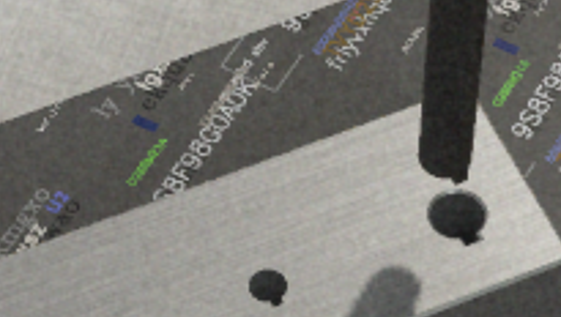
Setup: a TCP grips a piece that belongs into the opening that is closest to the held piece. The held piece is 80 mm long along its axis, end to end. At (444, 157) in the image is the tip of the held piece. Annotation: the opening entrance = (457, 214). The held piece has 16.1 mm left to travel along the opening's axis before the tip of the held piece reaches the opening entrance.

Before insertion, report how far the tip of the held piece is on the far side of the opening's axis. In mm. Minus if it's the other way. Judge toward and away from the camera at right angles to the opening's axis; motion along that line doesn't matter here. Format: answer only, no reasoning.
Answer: 0.2

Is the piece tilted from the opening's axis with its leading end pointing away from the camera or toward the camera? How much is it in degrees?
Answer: 0 degrees

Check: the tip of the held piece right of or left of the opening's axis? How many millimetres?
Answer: 3.0 mm left

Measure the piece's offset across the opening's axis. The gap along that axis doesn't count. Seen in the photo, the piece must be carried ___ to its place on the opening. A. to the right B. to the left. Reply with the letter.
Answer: A
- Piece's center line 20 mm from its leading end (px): (451, 86)
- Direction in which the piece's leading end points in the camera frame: [0.00, 0.50, 0.87]
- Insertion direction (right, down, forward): [0.00, 0.50, 0.87]
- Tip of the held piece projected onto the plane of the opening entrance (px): (440, 211)
